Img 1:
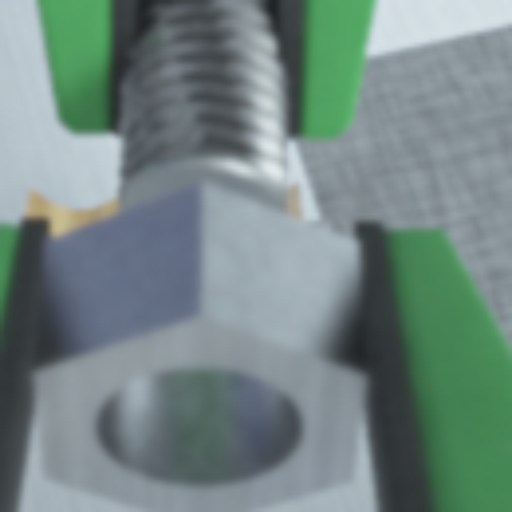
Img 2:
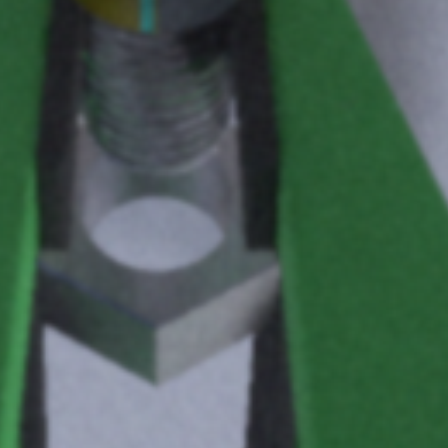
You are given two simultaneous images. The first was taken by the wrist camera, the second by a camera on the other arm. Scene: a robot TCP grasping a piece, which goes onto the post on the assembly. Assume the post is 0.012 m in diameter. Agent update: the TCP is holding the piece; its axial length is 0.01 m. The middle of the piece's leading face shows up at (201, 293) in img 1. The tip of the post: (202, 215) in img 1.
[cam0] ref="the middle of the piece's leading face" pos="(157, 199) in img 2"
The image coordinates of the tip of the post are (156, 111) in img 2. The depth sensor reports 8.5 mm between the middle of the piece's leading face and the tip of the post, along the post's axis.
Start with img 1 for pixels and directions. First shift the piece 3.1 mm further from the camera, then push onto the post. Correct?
No. Tilt the piece's back end 3 degrees further from the camera, pivoting on its leading end. Then make that move, and push it straight on.
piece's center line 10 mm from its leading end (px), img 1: (199, 426)
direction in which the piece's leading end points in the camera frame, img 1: [-0.01, -0.69, 0.72]
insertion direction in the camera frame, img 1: [-0.01, -0.73, 0.69]
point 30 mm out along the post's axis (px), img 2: (157, 279)
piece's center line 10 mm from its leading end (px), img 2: (157, 260)
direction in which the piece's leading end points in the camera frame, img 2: [0.00, -0.69, -0.73]
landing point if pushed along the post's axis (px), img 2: (157, 146)
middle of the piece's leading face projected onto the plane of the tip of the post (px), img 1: (203, 187)

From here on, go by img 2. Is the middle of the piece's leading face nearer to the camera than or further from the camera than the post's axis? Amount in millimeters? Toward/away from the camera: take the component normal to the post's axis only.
nearer, 3.1 mm

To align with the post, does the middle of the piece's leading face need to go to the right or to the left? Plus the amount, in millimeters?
0.0 mm
